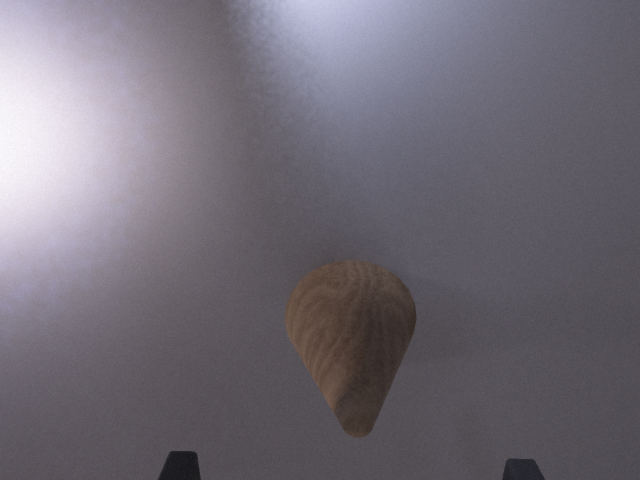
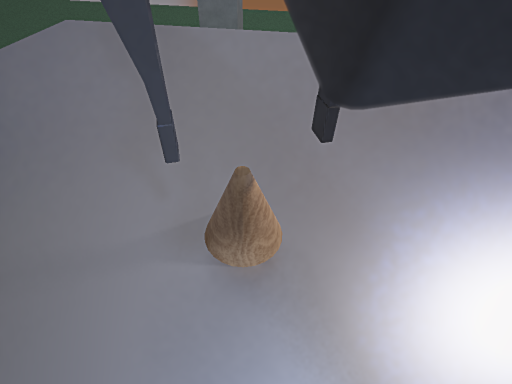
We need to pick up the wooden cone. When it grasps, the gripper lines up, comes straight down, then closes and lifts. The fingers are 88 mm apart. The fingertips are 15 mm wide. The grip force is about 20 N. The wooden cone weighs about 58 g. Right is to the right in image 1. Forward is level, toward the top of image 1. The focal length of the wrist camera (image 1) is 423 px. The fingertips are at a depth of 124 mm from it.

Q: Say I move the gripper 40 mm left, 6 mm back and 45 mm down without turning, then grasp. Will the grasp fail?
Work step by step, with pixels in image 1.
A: Open fingertips: [136, 383] and [355, 387]
Their height above the table: 51 mm
Way in: a finger hits the wooden cone at [365, 414].
Answer: Yes
